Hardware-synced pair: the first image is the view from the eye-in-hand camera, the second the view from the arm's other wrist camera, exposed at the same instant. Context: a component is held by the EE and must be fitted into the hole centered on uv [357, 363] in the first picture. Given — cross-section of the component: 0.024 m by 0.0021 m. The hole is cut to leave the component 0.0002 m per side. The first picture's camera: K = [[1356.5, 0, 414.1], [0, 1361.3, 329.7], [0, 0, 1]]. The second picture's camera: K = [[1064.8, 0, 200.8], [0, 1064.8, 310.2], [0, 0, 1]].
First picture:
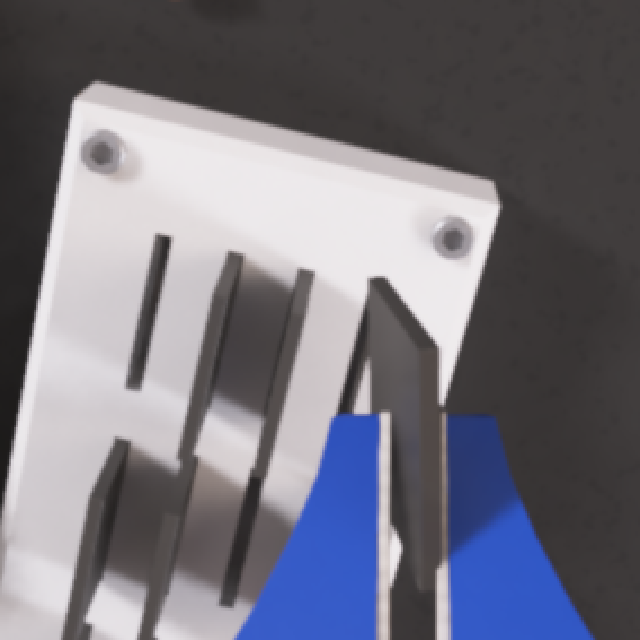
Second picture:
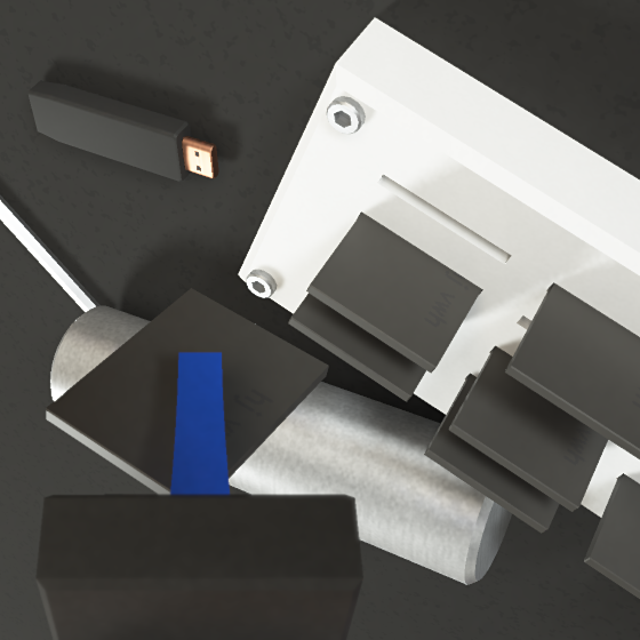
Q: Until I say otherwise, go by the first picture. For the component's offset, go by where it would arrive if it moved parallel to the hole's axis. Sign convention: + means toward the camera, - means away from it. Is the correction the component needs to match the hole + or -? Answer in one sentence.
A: The correction is -.

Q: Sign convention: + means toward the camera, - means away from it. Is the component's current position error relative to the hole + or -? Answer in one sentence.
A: The error is +.

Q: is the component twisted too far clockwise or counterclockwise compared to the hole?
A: counterclockwise

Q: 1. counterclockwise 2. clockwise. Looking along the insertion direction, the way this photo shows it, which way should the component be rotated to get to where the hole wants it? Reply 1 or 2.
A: 2
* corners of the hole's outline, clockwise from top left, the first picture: [369, 283], [386, 287], [346, 439], [329, 436]
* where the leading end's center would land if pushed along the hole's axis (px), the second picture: [373, 174]
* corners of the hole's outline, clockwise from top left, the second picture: [383, 173], [511, 255], [504, 264], [377, 183]

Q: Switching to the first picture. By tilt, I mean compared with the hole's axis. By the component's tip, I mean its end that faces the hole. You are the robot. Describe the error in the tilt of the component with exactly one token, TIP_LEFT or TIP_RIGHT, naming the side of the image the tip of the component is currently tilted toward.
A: TIP_LEFT

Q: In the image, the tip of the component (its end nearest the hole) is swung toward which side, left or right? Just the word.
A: left
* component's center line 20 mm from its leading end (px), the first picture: [408, 432]

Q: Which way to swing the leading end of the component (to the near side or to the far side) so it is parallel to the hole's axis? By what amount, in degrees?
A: 6° to the near side

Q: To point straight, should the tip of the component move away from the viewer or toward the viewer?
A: toward
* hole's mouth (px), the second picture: [443, 218]
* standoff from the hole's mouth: 38.5 mm
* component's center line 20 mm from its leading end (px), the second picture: [174, 407]
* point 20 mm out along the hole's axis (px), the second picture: [391, 298]
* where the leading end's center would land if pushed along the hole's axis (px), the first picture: [379, 276]
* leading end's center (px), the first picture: [377, 377]
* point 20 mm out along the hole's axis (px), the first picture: [354, 418]
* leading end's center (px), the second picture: [257, 330]
